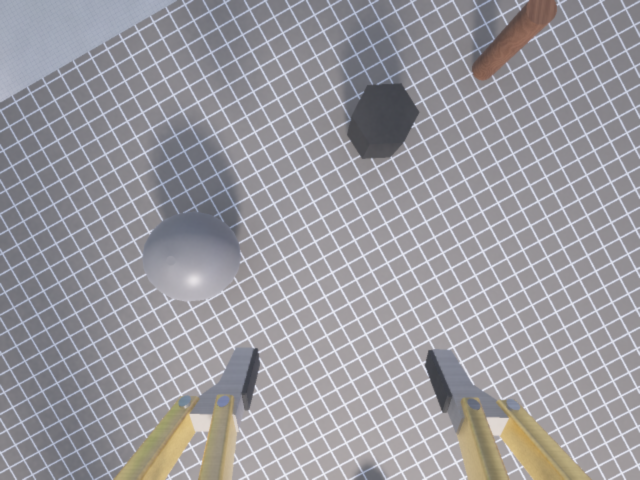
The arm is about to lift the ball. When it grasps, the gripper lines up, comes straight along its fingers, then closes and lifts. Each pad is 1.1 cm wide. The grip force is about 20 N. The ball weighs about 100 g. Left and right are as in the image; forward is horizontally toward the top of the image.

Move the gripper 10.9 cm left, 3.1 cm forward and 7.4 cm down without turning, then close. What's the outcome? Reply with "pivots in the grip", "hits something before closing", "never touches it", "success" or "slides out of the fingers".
success

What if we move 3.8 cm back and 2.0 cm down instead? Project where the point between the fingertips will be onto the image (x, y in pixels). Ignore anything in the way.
[339, 406]

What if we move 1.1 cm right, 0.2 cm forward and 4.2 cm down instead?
[355, 324]

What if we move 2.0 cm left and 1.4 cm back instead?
[302, 383]

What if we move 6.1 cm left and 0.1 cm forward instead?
[219, 354]

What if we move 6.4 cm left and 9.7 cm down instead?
[258, 305]

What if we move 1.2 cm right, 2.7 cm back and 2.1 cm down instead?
[360, 386]

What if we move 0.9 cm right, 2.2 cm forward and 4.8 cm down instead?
[350, 292]

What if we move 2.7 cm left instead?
[288, 356]
